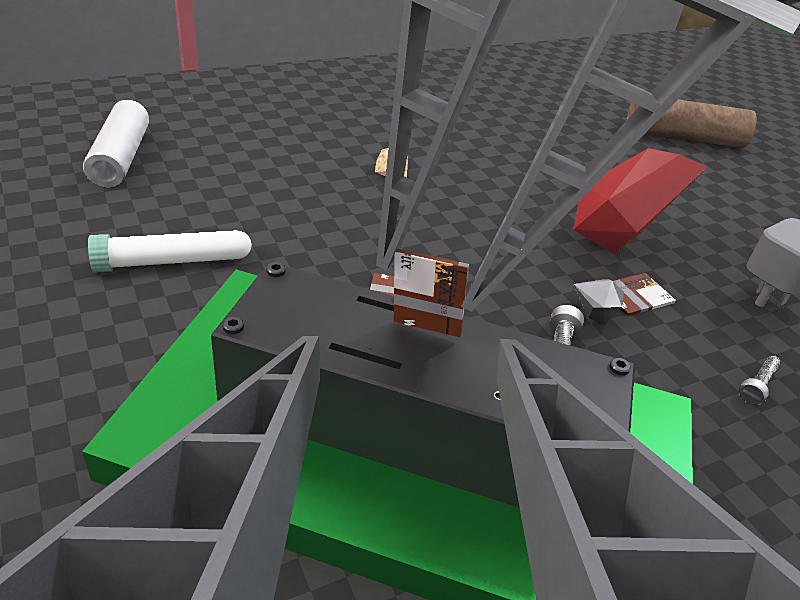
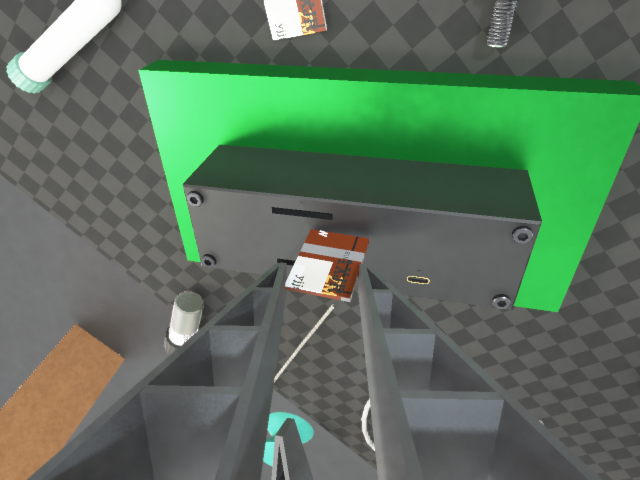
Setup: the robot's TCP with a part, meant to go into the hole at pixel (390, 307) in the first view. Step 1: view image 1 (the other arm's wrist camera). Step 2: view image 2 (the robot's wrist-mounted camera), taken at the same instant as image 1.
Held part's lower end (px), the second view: (339, 235)
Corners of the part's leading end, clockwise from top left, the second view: (310, 228), (369, 238), (369, 242), (311, 232)

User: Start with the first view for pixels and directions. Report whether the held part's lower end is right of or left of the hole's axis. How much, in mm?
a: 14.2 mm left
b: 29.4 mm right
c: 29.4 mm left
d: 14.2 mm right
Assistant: d

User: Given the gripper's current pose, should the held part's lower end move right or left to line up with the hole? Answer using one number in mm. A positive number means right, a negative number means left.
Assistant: -14.2
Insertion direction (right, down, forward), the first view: [-0.10, 0.76, 0.64]

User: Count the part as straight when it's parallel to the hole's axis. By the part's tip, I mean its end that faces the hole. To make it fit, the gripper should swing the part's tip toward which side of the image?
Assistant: Left

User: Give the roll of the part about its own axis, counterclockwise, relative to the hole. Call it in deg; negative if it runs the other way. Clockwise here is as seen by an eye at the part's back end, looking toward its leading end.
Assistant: 0
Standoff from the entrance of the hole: 1.9 mm
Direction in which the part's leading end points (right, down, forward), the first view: [-0.02, 0.72, 0.69]
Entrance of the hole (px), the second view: (301, 213)

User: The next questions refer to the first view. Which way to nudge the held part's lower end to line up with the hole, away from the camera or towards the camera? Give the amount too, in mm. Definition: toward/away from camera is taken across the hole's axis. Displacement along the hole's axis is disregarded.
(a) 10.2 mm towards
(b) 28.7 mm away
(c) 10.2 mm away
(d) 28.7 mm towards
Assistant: c

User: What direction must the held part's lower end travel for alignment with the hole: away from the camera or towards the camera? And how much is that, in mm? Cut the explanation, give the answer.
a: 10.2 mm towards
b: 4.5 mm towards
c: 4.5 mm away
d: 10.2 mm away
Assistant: d
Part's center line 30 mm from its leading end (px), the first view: (431, 262)
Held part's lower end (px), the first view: (427, 328)
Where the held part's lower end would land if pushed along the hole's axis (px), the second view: (340, 232)

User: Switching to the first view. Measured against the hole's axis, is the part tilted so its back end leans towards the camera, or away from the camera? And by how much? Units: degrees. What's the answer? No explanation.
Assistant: Towards, 4 degrees
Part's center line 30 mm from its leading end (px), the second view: (318, 289)
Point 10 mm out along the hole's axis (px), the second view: (295, 227)
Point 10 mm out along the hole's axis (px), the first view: (392, 285)
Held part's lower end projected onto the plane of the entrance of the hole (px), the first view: (426, 331)
